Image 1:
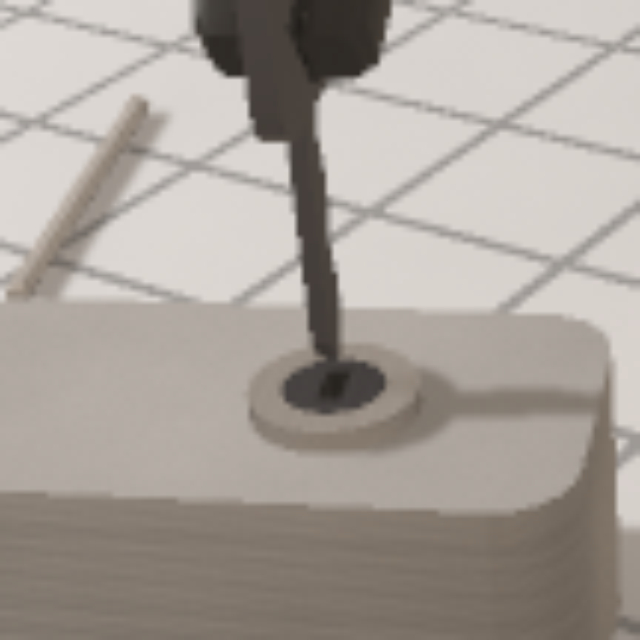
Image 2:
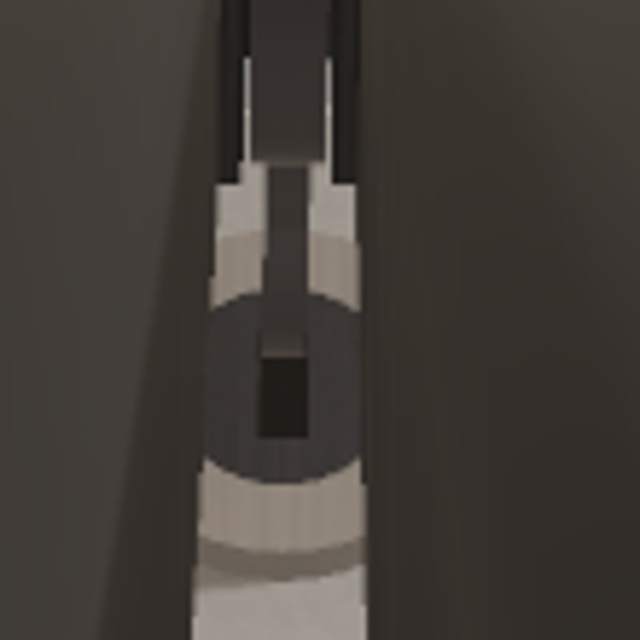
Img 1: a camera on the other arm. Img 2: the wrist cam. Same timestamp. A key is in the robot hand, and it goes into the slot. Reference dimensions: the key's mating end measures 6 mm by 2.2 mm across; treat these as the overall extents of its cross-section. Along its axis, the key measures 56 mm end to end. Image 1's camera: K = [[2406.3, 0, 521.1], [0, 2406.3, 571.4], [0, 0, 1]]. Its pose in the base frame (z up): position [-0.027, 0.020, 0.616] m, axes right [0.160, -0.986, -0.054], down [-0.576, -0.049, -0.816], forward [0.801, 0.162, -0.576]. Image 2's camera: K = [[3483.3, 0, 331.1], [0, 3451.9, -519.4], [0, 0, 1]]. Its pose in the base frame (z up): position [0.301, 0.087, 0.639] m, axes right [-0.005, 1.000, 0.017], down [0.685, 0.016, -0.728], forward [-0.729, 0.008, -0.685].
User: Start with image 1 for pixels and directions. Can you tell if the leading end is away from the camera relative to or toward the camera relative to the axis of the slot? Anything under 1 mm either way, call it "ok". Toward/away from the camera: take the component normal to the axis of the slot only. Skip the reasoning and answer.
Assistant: ok
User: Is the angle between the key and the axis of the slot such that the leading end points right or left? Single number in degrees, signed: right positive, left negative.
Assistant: 0
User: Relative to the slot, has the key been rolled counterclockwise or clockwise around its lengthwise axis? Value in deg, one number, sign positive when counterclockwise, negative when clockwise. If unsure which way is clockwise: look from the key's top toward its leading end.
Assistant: 0
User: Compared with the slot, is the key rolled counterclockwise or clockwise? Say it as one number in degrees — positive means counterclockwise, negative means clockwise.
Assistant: 0
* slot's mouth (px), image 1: (333, 386)
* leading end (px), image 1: (329, 354)
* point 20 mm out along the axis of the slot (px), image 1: (315, 227)
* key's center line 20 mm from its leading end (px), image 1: (310, 193)
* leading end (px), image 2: (284, 343)
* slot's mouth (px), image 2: (282, 384)
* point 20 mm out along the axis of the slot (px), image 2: (285, 161)
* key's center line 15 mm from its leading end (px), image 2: (287, 173)
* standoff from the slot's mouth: 4.0 mm
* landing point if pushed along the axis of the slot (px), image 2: (283, 385)
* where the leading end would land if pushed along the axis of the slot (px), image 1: (333, 385)
